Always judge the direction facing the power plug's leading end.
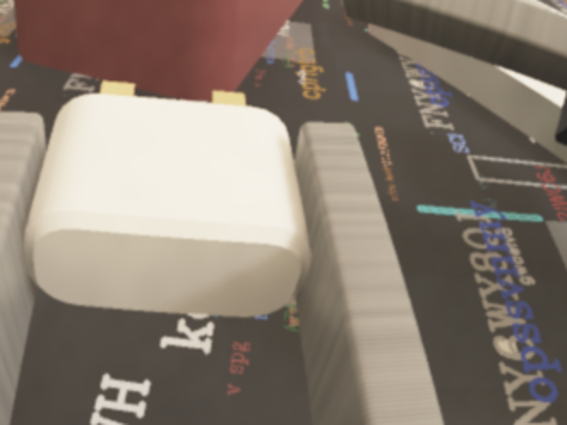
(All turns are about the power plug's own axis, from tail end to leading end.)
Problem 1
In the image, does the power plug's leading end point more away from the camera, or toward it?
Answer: Away

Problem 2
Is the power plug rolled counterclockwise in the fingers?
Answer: Yes
